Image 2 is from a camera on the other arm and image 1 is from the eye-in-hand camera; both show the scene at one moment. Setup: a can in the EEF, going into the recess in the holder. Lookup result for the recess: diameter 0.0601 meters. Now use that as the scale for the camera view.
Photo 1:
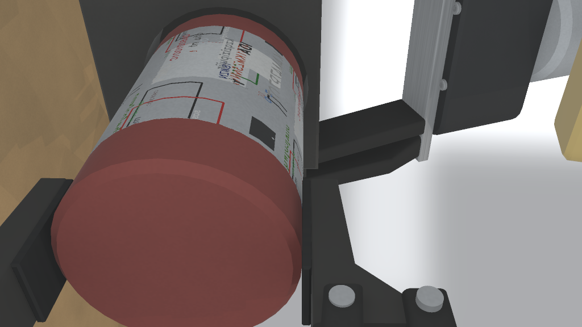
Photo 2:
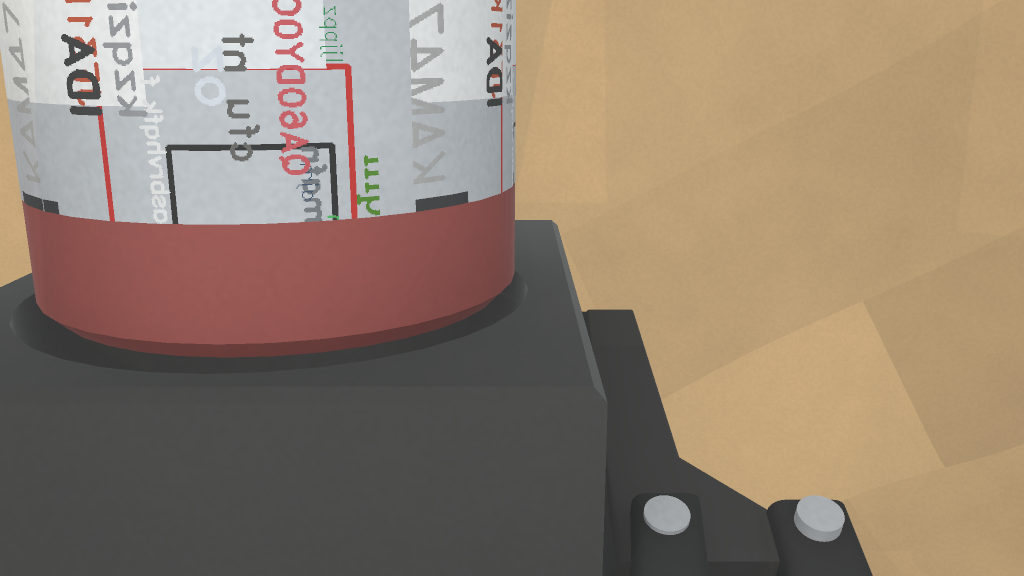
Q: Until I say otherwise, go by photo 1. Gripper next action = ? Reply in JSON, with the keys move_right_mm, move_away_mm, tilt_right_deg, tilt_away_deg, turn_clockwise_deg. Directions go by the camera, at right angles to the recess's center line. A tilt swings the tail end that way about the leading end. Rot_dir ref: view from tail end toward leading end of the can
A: {"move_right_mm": -0.3, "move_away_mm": 0.9, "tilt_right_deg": 0, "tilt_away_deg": 0, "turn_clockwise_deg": 0}
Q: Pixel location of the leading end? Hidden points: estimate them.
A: (227, 87)
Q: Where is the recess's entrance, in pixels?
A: (226, 88)
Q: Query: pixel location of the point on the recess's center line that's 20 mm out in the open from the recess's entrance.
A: (218, 116)
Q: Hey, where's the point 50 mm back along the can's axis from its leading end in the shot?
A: (204, 166)
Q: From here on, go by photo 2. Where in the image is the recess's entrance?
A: (285, 288)
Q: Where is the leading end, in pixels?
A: (290, 287)
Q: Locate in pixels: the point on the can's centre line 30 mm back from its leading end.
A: (274, 35)
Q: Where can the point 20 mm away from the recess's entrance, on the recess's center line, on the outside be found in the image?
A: (274, 124)
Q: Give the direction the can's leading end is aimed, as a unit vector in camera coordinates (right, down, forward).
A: [0.00, 0.97, 0.26]
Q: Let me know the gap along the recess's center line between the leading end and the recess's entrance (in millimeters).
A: 0.2 mm
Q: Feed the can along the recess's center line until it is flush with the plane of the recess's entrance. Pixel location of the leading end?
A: (290, 289)
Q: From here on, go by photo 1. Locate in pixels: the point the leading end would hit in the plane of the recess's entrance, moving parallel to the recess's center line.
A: (227, 86)
